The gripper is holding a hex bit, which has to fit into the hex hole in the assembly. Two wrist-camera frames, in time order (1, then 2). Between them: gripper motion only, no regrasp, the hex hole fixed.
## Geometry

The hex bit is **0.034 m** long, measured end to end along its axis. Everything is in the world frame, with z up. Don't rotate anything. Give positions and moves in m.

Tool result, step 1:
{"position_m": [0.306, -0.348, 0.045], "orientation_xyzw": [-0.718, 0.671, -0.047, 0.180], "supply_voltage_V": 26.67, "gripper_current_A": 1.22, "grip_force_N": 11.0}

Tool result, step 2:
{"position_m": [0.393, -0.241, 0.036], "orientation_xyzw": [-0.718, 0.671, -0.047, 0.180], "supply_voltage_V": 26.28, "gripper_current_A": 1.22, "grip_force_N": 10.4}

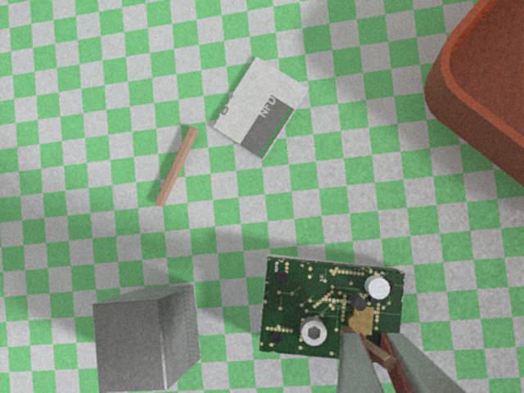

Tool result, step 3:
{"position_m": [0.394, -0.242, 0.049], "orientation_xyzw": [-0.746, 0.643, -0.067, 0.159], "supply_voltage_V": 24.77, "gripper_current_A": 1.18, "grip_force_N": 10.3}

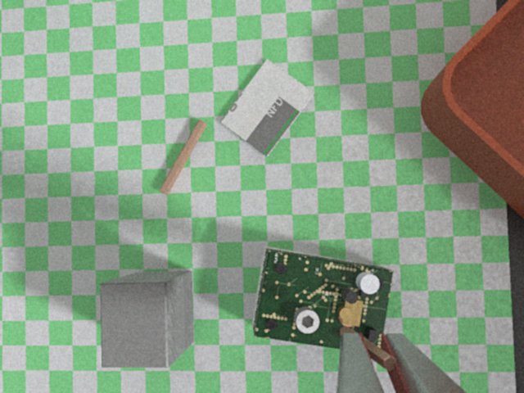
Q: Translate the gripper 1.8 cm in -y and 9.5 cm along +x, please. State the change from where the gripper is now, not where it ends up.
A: [0.095, -0.018, 0.000]
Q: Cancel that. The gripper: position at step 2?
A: [0.393, -0.241, 0.036]
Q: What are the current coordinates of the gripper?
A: [0.394, -0.242, 0.049]
